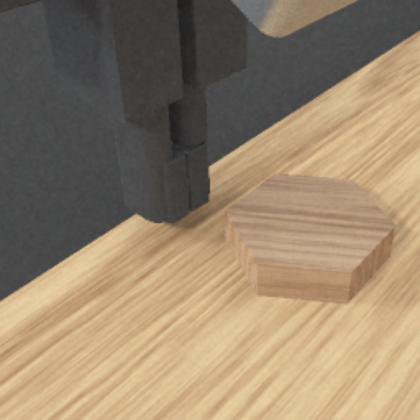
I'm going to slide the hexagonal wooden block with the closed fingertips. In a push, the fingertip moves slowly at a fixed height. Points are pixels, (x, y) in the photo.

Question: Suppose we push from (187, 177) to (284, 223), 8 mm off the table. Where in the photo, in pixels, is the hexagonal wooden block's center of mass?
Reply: (308, 233)

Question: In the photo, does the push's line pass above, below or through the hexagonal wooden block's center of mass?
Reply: Through it

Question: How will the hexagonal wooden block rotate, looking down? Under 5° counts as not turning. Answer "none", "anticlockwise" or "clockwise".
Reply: none
